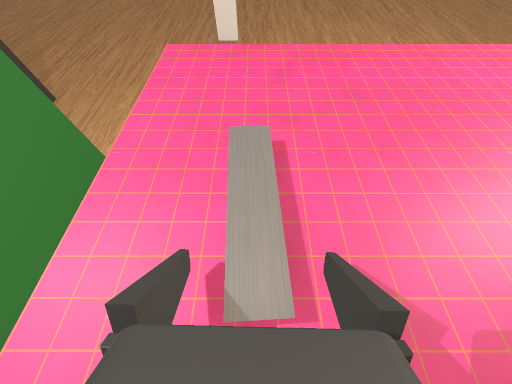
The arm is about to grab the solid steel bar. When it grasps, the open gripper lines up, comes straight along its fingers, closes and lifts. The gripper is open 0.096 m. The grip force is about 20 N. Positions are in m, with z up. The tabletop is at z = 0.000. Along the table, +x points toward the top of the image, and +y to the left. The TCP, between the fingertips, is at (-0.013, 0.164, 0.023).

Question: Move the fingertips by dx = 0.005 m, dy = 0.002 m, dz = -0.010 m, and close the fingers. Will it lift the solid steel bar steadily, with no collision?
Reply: No

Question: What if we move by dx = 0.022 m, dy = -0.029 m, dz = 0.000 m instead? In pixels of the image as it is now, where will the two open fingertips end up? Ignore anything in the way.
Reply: (232, 229) and (356, 231)
